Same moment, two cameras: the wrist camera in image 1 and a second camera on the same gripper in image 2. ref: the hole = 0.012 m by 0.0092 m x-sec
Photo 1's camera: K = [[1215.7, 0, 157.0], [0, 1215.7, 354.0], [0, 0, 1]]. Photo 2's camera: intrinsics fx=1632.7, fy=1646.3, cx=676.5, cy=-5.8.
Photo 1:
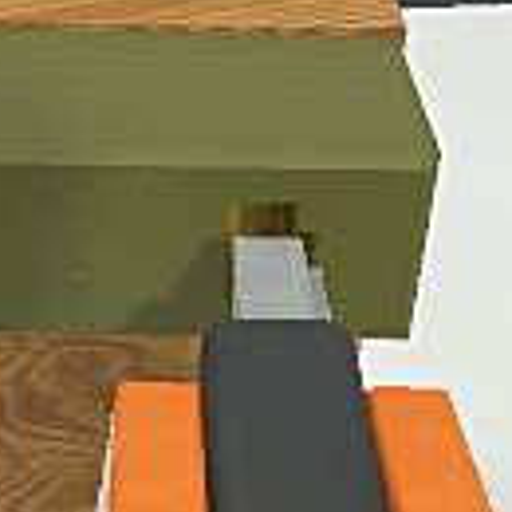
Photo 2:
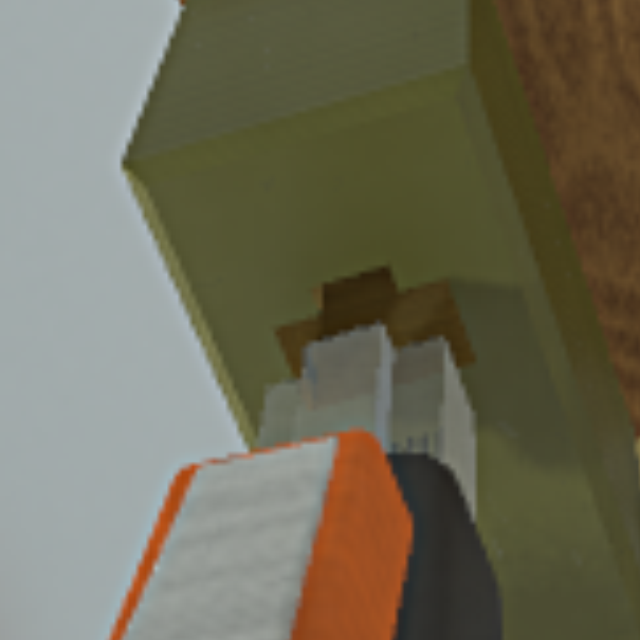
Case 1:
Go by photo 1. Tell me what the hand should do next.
It's lined up and straight, so guide it straight in.
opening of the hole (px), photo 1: (260, 253)
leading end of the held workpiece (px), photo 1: (264, 285)
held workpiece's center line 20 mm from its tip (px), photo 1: (278, 412)
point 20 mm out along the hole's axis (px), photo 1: (273, 370)
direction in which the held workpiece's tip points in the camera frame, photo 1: [0.01, -0.60, 0.80]
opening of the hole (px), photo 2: (376, 345)
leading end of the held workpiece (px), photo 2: (372, 400)
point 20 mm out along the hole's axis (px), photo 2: (360, 549)
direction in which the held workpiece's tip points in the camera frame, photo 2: [-0.13, -0.37, 0.92]
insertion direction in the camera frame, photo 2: [-0.13, -0.37, 0.92]
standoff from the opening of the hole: 0.006 m
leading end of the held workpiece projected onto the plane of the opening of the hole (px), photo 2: (376, 345)
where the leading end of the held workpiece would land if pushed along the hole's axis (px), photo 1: (260, 253)
